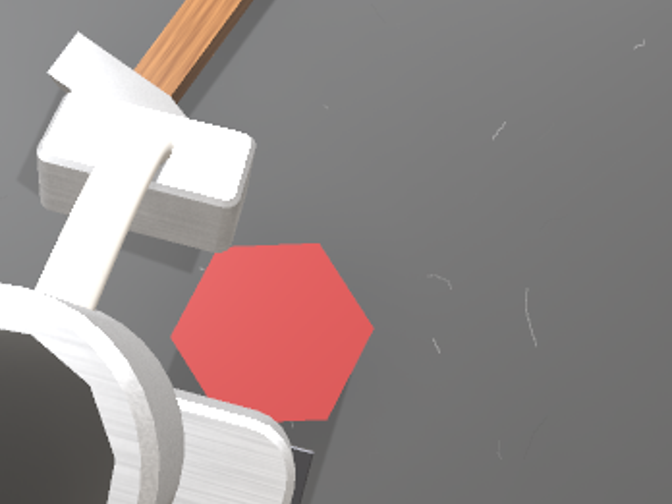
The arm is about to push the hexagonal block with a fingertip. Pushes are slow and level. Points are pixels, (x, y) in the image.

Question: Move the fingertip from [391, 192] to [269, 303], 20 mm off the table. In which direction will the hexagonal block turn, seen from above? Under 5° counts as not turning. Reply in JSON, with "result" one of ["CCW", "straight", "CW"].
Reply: {"result": "CCW"}
